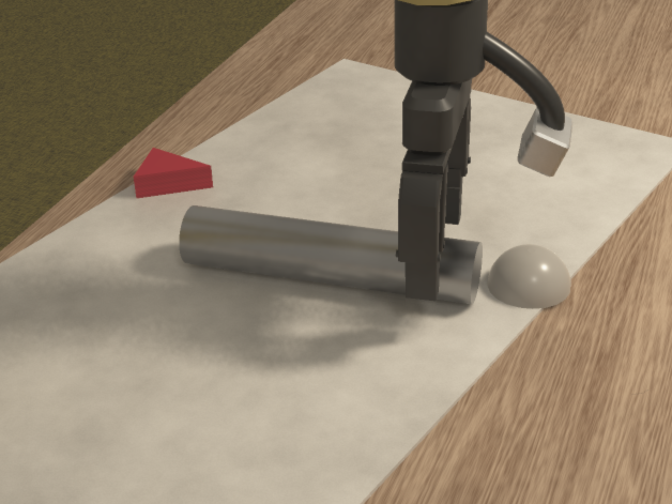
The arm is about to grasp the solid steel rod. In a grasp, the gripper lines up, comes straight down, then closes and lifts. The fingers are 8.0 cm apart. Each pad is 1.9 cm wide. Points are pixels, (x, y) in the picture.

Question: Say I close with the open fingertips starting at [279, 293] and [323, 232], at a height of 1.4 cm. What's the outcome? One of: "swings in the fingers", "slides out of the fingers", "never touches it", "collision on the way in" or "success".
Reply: swings in the fingers
